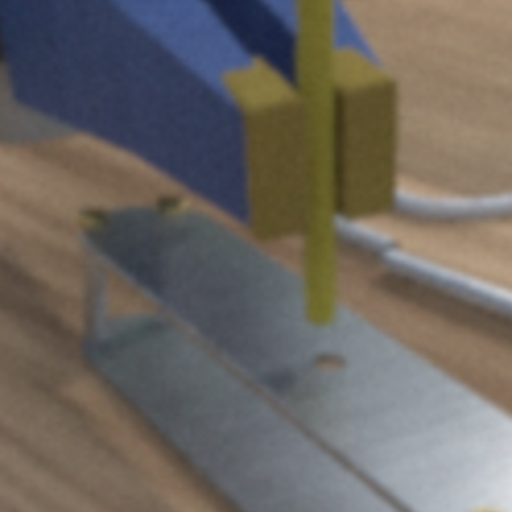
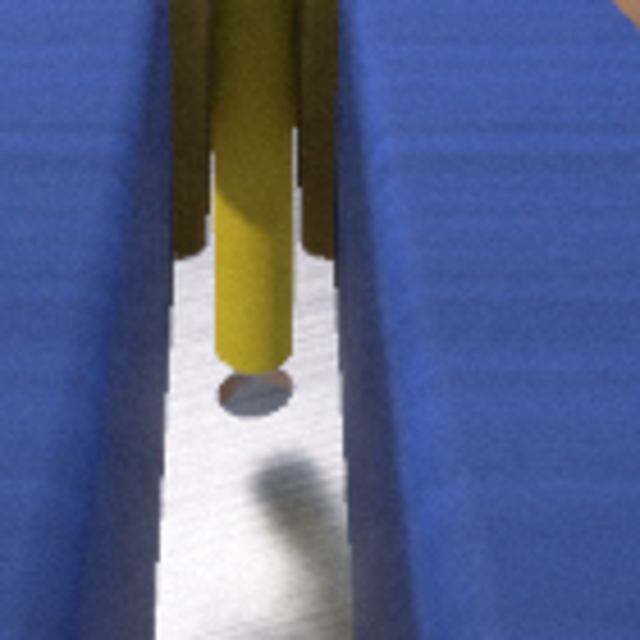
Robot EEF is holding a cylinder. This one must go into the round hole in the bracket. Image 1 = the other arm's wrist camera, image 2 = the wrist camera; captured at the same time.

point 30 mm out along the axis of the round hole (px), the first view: [350, 175]
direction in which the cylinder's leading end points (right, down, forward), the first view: [0.08, 0.79, 0.61]
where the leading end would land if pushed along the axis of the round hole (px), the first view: [318, 352]
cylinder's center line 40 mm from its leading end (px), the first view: [316, 70]
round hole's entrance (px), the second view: [255, 391]
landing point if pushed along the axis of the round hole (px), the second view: [266, 423]
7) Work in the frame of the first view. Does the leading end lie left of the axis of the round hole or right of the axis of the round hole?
left
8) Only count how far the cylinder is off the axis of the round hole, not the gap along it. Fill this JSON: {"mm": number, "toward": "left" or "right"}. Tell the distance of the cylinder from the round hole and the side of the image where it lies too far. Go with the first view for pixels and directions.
{"mm": 2.0, "toward": "left"}
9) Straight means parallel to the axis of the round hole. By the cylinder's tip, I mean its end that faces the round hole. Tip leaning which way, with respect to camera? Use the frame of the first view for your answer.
Away from the camera.
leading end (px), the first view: [321, 321]
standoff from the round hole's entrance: 5.5 mm
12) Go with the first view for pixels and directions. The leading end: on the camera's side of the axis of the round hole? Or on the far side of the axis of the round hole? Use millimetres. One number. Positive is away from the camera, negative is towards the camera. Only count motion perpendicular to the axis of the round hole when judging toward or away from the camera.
2.6
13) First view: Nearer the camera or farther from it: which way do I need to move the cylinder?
Nearer the camera.
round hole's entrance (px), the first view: [330, 361]
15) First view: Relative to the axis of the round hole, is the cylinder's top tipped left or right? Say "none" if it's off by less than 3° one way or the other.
left
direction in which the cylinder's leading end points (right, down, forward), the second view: [0.00, 0.89, 0.46]
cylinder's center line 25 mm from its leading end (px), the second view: [254, 9]
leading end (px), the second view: [254, 359]
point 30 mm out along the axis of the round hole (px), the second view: [181, 9]
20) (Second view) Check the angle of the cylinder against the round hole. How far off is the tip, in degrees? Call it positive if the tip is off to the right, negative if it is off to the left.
-8.7°
